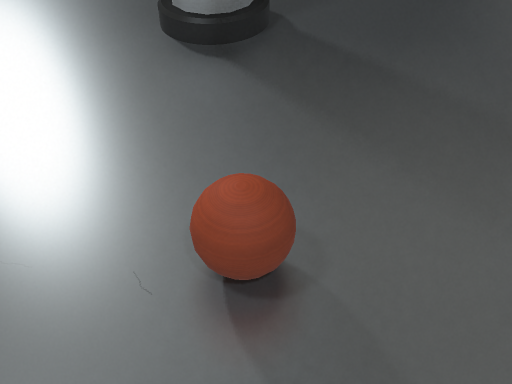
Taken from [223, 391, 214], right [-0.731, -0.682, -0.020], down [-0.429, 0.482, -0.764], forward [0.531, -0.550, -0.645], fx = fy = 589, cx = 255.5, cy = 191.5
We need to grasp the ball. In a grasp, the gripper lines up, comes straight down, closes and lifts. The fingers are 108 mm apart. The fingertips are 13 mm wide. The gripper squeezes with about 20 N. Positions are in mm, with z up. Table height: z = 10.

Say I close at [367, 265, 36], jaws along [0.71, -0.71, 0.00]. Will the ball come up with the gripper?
Yes
